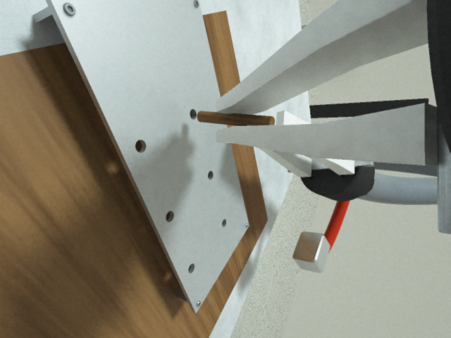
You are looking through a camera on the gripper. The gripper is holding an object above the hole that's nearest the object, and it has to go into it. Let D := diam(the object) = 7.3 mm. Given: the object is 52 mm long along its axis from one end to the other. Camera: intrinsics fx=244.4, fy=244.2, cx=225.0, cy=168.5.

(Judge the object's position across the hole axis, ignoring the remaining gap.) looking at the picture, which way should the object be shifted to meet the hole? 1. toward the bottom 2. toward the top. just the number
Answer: 2

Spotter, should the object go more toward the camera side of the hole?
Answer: No

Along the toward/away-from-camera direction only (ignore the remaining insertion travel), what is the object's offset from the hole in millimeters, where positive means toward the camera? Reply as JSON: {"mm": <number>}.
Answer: {"mm": 9}

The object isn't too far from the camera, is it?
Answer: No, it isn't.

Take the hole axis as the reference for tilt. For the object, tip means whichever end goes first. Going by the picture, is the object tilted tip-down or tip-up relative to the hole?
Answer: tip-up
